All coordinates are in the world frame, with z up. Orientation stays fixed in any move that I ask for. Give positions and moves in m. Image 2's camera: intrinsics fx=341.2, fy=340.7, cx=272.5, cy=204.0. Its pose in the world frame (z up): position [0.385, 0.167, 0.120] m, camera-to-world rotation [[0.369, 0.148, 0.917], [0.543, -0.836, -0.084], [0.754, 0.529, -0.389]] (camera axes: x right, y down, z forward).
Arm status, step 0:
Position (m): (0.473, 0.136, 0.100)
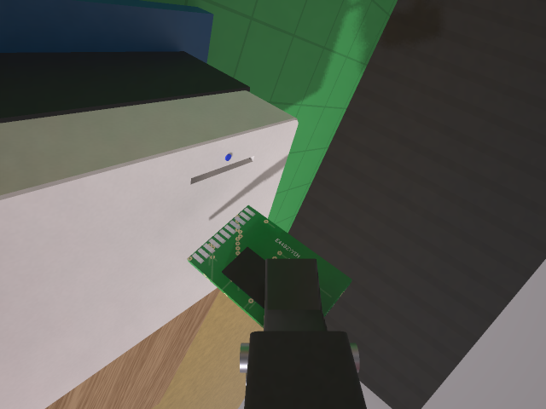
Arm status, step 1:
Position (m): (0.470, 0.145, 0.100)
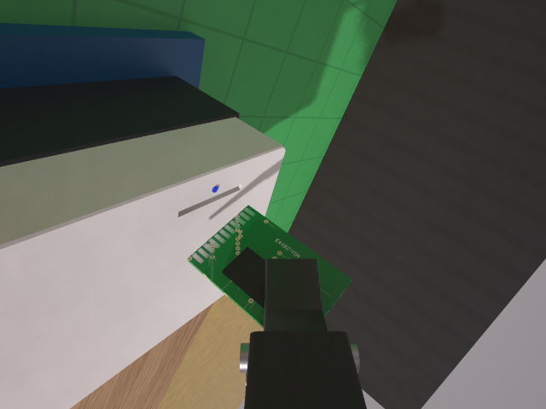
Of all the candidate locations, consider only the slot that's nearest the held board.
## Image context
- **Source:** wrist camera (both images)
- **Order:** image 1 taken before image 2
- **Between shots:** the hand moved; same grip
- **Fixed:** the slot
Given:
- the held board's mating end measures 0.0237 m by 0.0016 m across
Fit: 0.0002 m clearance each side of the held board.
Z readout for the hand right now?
0.100 m
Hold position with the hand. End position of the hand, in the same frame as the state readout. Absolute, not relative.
(0.470, 0.145, 0.100)
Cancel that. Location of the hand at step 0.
(0.473, 0.136, 0.100)
